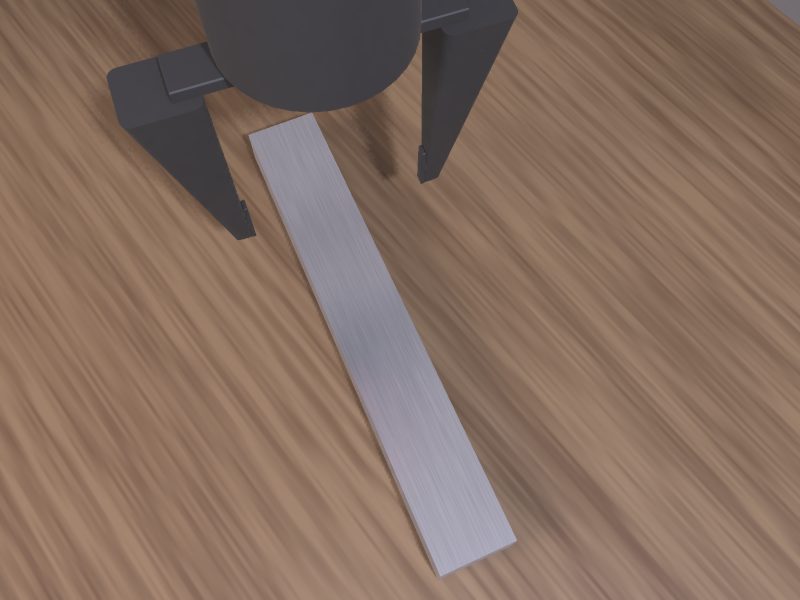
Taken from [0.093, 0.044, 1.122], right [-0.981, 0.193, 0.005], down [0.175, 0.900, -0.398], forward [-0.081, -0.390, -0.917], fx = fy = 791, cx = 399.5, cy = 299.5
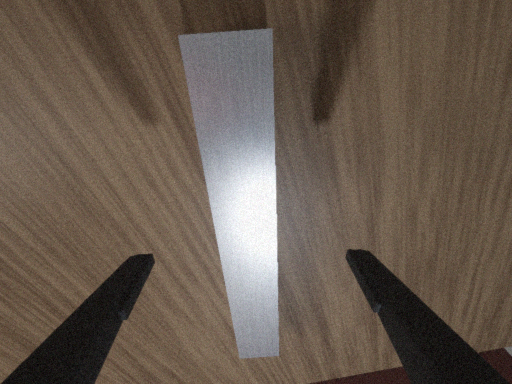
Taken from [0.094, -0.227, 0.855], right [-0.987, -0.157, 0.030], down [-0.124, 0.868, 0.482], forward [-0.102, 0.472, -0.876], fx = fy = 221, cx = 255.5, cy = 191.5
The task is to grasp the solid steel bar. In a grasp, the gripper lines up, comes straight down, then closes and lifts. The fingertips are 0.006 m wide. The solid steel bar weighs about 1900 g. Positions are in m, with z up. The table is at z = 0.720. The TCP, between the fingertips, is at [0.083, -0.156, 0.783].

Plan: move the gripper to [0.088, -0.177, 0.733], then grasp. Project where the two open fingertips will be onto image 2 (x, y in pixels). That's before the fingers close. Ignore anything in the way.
[176, 168] and [318, 166]

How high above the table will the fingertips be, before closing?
0.013 m

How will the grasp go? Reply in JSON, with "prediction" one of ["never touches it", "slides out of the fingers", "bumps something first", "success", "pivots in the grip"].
{"prediction": "pivots in the grip"}
